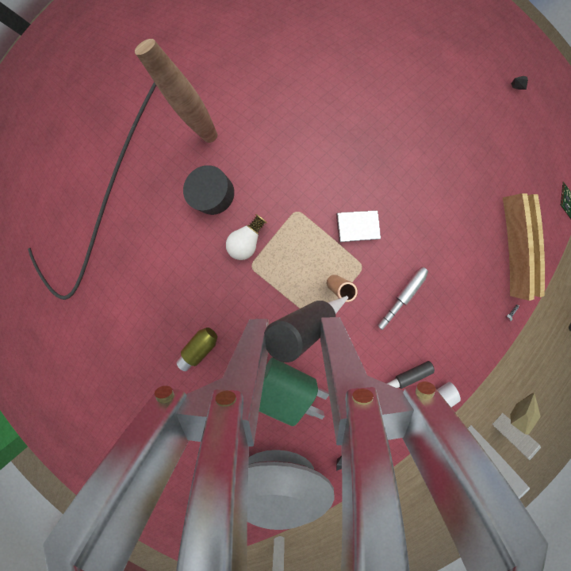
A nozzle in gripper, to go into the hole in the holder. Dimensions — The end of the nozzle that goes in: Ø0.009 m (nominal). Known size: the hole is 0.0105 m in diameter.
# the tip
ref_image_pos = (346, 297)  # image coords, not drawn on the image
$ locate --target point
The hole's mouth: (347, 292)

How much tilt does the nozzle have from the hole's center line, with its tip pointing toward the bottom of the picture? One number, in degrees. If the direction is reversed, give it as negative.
-1
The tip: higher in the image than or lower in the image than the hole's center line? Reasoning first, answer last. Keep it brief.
Tip at (346, 297), hole at (347, 292)
Gap along the axis ≈ 8.0 mm
Pushed straight in, it lands at (344, 295)
Its miss has a component of 3.3 px toward the bottom of the picture
Scale that way ≈ 1.56 px/mm
Offset = 3.3 / 1.56 = 2.1 mm
Answer: Lower
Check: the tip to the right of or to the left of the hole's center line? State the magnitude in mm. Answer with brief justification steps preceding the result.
Tip at (346, 297), hole at (347, 292)
Gap along the axis ≈ 8.0 mm
Pushed straight in, it lands at (344, 295)
Its miss has a component of 3.6 px to the left
Scale that way ≈ 1.53 px/mm
Offset = 3.6 / 1.53 = 2.4 mm
Answer: Left, 2.4 mm
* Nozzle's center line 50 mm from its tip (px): (318, 317)
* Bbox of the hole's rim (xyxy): [339, 283, 355, 300]
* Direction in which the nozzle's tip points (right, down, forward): [0.45, -0.14, 0.88]
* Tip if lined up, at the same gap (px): (350, 294)
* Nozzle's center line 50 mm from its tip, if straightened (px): (371, 318)
